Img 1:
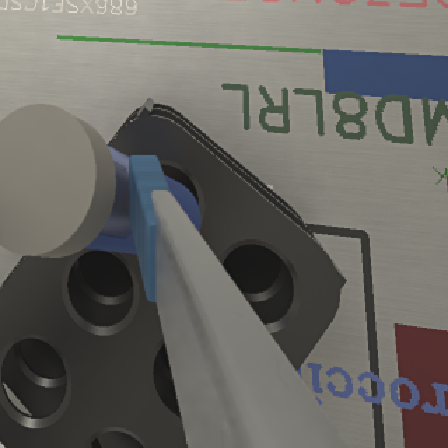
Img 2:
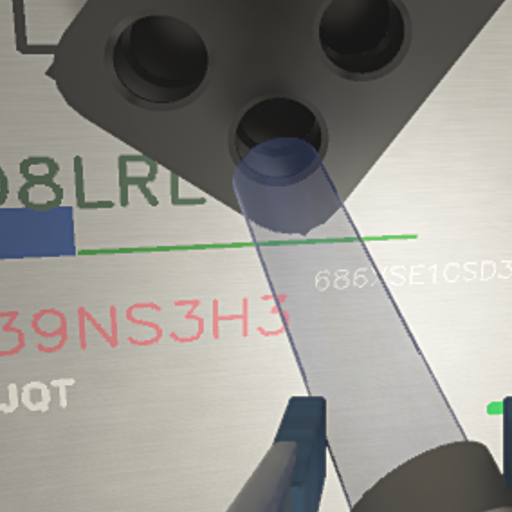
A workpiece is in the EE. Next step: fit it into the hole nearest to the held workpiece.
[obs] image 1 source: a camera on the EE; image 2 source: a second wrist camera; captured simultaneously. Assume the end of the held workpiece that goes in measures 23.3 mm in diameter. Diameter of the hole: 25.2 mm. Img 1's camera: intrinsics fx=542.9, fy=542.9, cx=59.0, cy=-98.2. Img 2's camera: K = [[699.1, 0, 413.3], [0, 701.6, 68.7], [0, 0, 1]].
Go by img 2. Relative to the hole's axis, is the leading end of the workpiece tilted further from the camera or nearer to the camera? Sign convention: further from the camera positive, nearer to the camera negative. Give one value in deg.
-19.1
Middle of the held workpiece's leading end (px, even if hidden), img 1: (167, 217)
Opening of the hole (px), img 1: (165, 201)
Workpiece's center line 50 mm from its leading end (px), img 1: (116, 201)
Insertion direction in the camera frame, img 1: [0.20, 0.24, 0.95]
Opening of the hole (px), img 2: (279, 140)
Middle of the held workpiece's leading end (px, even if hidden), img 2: (276, 170)
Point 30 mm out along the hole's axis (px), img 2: (280, 180)
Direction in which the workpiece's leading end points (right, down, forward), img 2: [-0.42, -0.52, 0.74]
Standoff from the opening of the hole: 21 mm
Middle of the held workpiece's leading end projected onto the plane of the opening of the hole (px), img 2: (275, 142)
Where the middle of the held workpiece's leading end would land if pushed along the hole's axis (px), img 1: (168, 199)
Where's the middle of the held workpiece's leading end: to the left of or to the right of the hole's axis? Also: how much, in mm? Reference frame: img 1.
Right, 1 mm
